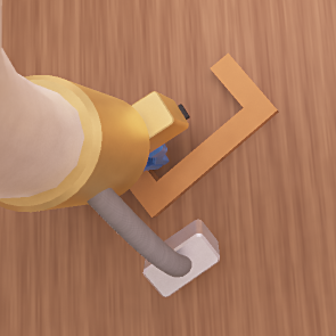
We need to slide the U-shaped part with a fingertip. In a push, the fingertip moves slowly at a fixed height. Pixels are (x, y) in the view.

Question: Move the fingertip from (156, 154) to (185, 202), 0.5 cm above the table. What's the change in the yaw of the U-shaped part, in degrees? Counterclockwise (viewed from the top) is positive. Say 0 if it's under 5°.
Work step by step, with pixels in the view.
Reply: In the view, it goes mostly down.
The center of mass is at (200, 142).
The push's line passes left of the center of mass.
Pushing down, left of the center of mass, turns it counterclockwise.
Answer: 24
